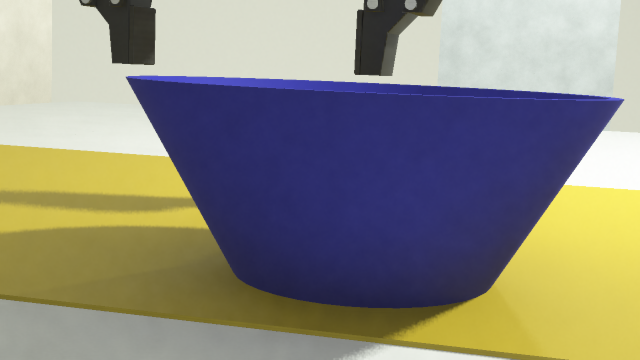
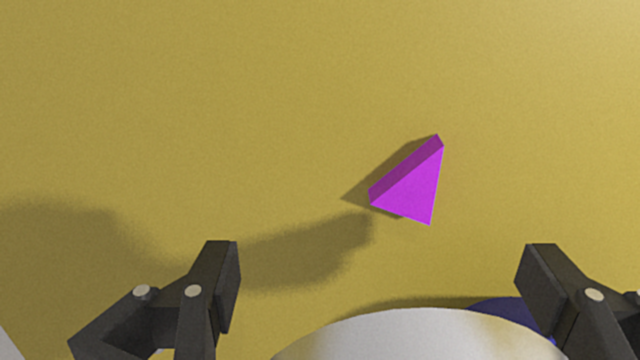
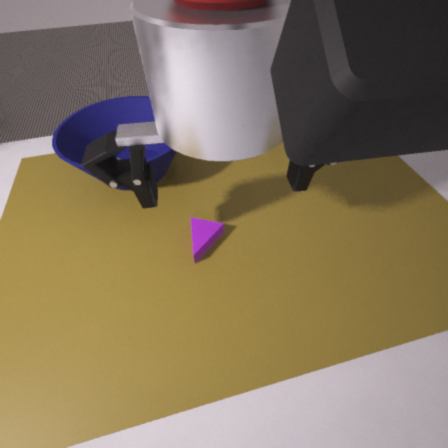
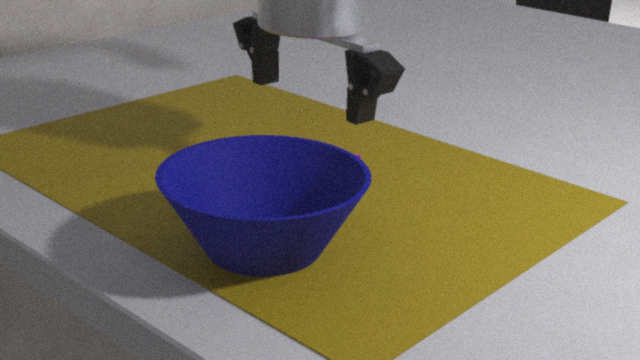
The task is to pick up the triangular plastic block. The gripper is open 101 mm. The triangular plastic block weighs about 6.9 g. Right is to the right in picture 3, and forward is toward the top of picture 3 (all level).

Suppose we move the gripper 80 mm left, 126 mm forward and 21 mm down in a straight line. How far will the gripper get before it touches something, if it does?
About 39 mm
